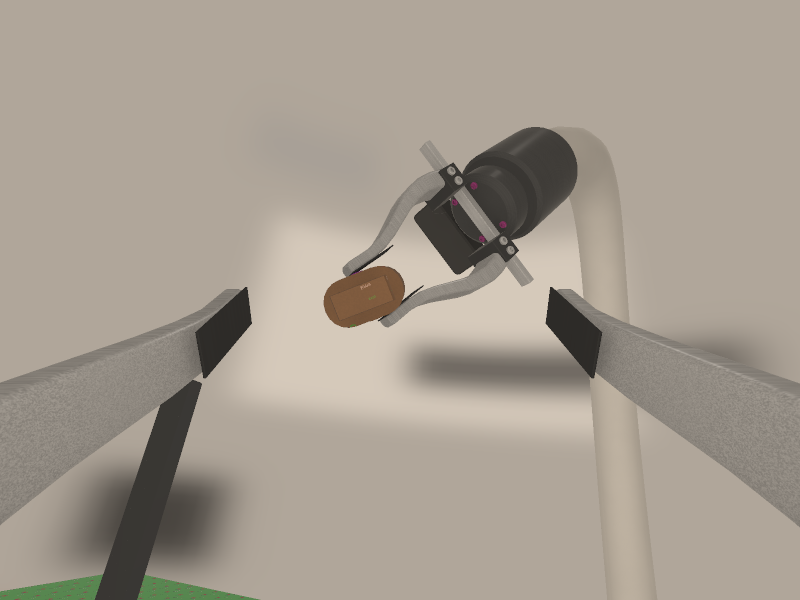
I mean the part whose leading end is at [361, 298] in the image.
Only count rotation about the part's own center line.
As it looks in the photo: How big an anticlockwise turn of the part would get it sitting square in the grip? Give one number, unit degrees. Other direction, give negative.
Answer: 16.0
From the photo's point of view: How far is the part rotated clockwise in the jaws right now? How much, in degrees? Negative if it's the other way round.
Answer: 16.0
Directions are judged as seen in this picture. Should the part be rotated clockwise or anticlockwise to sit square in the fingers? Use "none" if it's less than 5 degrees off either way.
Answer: anticlockwise
